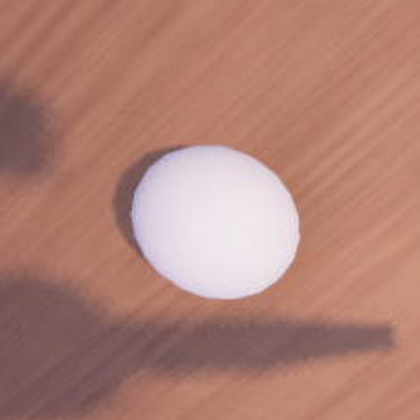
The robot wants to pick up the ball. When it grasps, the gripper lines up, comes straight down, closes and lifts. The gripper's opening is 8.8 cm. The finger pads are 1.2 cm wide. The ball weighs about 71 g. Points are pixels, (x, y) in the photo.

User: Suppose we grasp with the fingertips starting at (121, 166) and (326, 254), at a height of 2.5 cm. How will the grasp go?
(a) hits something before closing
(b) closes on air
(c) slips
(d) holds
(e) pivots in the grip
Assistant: d
